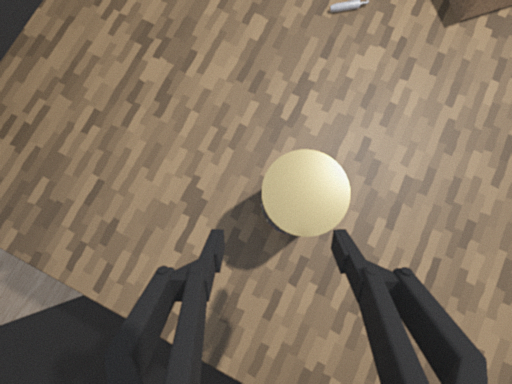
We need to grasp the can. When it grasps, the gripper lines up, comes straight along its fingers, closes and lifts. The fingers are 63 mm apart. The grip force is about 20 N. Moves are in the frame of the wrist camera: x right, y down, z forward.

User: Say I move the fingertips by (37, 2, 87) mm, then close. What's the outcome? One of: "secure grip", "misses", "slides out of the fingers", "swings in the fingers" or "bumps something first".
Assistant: bumps something first

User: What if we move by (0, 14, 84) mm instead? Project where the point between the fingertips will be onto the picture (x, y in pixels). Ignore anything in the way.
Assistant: (269, 237)

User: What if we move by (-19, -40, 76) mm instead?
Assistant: (249, 178)

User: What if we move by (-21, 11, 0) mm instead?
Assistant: (242, 258)

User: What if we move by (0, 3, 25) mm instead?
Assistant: (274, 237)
